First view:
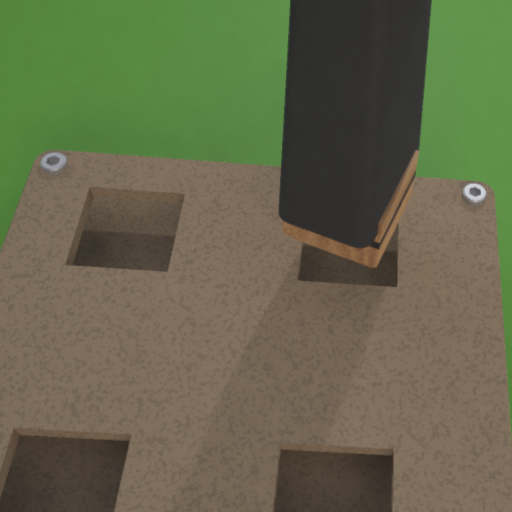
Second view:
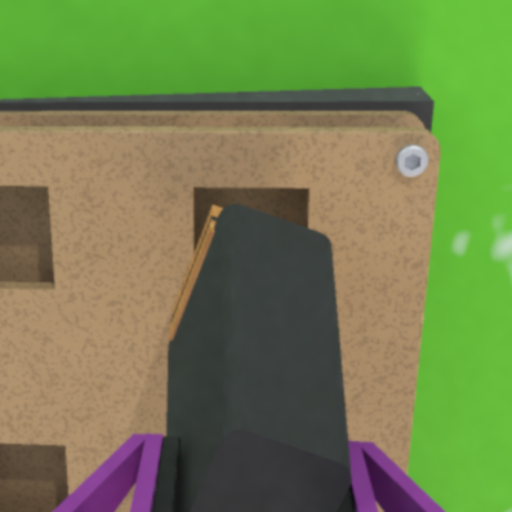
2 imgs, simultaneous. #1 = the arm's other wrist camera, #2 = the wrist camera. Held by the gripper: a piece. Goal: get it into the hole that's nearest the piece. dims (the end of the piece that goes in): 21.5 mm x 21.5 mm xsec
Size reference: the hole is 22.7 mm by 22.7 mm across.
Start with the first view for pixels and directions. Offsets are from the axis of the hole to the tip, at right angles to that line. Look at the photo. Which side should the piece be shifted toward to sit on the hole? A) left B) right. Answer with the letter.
B
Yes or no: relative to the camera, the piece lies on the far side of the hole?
No
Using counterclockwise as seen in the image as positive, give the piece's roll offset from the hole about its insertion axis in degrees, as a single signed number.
-20
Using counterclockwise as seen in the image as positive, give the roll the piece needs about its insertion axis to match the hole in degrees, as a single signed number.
20
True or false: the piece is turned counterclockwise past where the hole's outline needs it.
False
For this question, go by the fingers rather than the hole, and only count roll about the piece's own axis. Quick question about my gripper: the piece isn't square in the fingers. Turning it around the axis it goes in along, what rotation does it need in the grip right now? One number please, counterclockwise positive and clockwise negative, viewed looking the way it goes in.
20°
